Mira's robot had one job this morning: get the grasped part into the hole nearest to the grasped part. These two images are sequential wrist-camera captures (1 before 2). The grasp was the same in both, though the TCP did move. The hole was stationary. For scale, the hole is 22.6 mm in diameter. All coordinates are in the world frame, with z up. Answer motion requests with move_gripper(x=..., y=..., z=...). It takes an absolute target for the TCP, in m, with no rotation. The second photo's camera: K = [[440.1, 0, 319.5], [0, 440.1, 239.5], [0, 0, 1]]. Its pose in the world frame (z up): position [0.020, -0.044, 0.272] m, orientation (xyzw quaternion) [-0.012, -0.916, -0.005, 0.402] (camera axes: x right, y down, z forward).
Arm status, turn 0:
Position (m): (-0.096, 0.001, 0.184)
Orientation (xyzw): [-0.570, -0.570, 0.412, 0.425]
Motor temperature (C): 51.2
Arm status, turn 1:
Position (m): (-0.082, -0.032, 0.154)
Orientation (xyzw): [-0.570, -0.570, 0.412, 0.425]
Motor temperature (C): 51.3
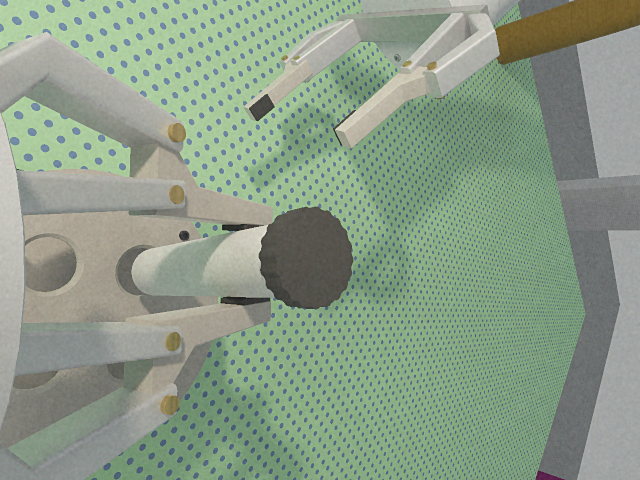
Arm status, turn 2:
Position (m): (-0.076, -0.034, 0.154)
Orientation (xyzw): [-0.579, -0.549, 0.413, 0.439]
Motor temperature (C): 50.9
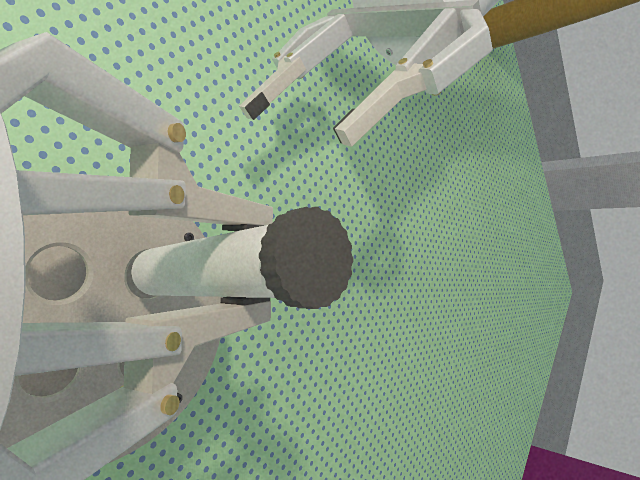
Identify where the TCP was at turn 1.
(-0.082, -0.032, 0.154)
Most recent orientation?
[-0.579, -0.549, 0.413, 0.439]
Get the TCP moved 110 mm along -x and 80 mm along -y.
move_gripper(x=-0.186, y=-0.114, z=0.154)
